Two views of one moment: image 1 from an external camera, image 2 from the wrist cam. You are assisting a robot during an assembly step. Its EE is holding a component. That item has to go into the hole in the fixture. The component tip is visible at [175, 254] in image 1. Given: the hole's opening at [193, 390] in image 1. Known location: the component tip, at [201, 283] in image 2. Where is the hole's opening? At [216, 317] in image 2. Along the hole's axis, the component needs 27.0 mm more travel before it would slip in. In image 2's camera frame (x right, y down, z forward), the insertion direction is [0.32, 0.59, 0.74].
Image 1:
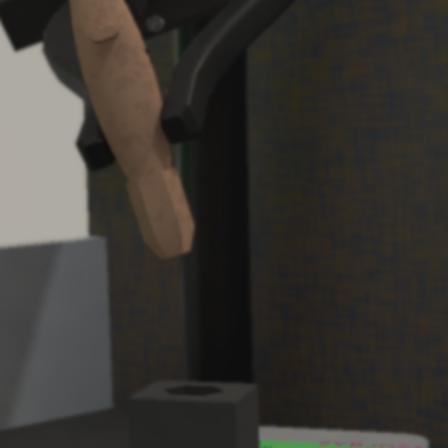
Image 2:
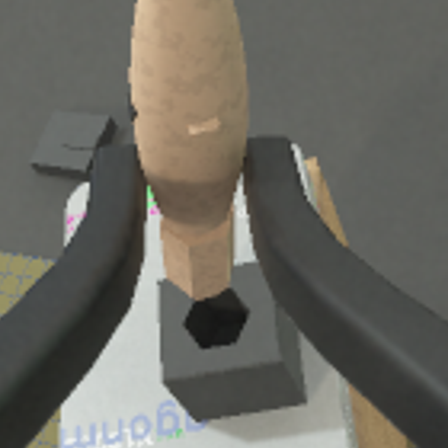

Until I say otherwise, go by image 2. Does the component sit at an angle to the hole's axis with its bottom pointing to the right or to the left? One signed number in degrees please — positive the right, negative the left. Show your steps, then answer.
Bottom at [201, 283]
50 mm back along its center line: [186, 44]
If it were straight, that would be at [72, 82]
The difference has a component of 109.8 px to the right
At about 8.57 px/mm, that's 109.8 / 8.57 = 12.8 mm
Its tail end leans asin(12.8 / 50) = 15° that way, so its bottom points to the left
Final answer: -15
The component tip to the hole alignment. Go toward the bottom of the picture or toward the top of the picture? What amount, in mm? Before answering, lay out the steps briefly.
Bottom at [201, 283], hole at [216, 317]
Gap along the axis ≈ 27.0 mm
Pushed straight in, it lands at [246, 354]
Its miss has a component of 40.3 px toward the bottom of the picture
Scale that way ≈ 5.37 px/mm
Offset = 40.3 / 5.37 = 7.5 mm
Final answer: 7.5 mm up
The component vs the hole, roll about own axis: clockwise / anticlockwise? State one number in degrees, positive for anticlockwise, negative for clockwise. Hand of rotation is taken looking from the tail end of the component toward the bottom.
15
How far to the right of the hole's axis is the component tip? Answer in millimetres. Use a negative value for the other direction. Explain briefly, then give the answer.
Bottom at [201, 283], hole at [216, 317]
Gap along the axis ≈ 27.0 mm
Pushed straight in, it lands at [246, 354]
Its miss has a component of 28.7 px to the right
Scale that way ≈ 5.59 px/mm
Offset = 28.7 / 5.59 = 5.1 mm
Final answer: 5.1
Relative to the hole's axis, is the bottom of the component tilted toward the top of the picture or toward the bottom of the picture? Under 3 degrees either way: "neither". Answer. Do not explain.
Down
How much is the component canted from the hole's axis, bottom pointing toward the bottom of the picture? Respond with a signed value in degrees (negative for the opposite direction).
4
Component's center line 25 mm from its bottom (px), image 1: [139, 140]
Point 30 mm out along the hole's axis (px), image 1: [188, 243]
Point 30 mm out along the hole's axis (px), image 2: [162, 235]
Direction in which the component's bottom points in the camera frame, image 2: [0.07, 0.68, 0.73]
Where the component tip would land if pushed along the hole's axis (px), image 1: [180, 383]
